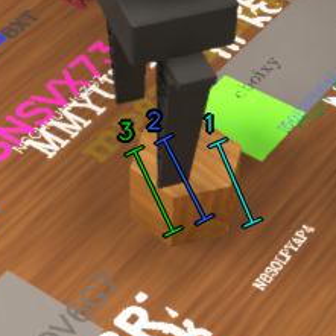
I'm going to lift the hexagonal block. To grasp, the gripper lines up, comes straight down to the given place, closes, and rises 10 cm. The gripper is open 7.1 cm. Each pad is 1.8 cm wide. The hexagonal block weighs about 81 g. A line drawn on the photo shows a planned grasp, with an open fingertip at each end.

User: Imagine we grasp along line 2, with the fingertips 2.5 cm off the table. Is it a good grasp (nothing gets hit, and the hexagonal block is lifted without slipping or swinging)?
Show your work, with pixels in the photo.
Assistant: Open fingertips: (164, 139) and (204, 219)
Way in: clear.
The fingers overlap it by 1.8 cm from their tips.
Width at the pads: 6.0 cm
Once gripped, the pads press on it head-on.
Weight: about 81 g
Center of mass: (185, 181), 0.1 cm horizontally from the middle of where it's gripped
The pads can hold that.
Answer: Yes
